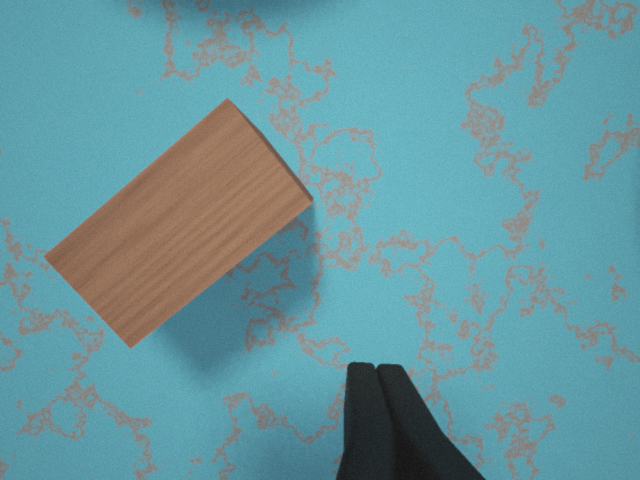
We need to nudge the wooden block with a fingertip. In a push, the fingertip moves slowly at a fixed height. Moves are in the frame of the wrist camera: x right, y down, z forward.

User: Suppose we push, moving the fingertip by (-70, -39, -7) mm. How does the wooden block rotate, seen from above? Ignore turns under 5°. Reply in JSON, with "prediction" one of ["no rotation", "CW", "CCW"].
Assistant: {"prediction": "CW"}
